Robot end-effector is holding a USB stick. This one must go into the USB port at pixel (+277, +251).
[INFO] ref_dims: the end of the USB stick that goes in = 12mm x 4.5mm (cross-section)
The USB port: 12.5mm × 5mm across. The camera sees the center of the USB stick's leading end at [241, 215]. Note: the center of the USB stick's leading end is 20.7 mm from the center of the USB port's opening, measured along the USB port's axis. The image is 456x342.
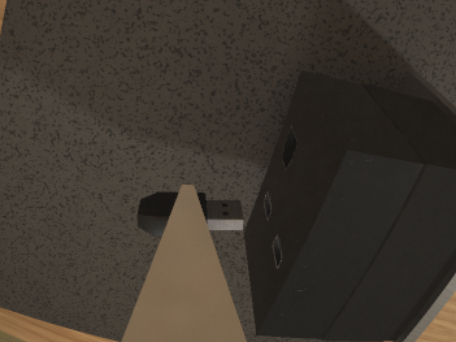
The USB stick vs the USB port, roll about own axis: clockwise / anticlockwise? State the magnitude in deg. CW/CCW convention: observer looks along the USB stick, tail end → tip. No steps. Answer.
Anticlockwise, 6 degrees
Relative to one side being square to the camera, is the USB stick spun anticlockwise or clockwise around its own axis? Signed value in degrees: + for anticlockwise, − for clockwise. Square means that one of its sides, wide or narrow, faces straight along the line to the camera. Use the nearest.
-34
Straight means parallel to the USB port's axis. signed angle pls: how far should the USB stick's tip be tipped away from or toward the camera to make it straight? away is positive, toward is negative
+7°
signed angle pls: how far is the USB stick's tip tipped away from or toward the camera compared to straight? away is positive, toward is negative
-7°
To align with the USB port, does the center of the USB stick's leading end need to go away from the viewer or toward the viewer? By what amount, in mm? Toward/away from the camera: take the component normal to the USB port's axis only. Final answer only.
Away, 18.0 mm
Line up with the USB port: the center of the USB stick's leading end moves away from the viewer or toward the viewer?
Away
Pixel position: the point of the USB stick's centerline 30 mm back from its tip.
[152, 213]
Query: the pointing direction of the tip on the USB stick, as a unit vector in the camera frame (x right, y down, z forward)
[1.00, 0.02, 0.00]
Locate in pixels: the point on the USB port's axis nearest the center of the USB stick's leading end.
[225, 244]
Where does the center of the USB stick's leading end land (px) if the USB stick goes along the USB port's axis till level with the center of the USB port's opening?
[298, 223]
